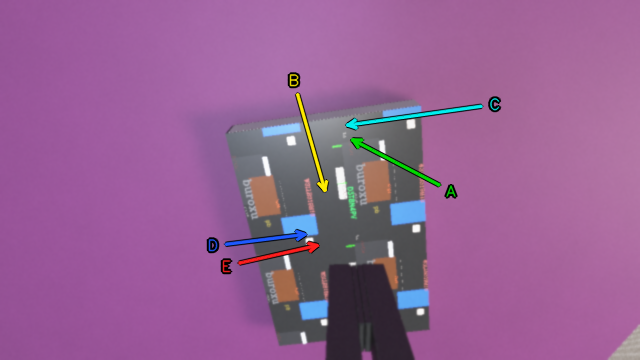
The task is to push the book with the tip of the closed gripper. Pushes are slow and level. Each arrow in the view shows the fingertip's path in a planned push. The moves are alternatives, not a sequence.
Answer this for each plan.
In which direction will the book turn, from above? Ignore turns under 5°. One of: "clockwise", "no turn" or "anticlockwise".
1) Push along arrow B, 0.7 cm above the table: no turn
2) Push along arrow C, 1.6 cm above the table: anticlockwise
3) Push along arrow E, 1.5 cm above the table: no turn
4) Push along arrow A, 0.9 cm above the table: anticlockwise
